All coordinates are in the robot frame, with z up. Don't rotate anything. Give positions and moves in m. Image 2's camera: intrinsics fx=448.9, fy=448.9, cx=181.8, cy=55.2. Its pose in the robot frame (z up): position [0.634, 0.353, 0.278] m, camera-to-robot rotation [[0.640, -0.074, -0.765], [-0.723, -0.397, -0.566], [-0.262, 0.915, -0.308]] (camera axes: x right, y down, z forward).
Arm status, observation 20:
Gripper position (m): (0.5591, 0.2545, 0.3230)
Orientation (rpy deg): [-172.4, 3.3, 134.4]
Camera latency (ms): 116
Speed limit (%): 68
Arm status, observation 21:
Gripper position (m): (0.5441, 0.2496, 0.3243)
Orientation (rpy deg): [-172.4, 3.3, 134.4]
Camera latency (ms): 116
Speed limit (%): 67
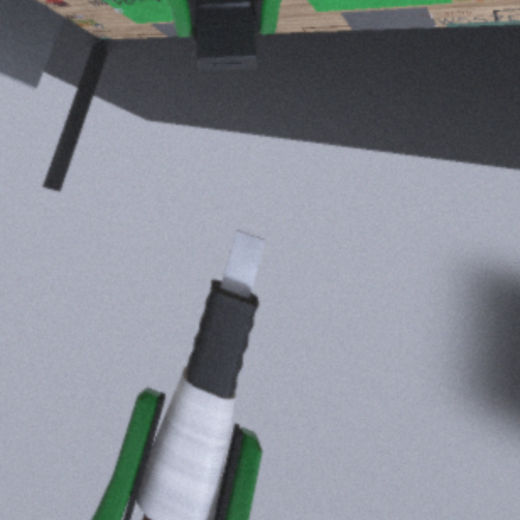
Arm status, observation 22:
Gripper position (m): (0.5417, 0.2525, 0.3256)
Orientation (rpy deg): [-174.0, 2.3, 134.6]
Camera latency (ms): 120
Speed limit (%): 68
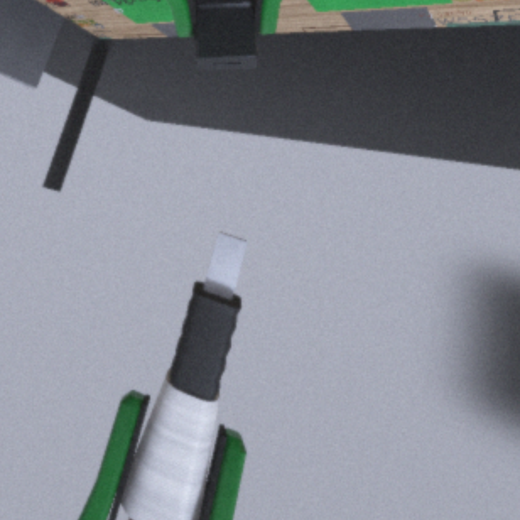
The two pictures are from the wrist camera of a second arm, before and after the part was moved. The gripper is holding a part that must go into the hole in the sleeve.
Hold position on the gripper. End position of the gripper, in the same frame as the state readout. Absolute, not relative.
(0.5417, 0.2525, 0.3256)
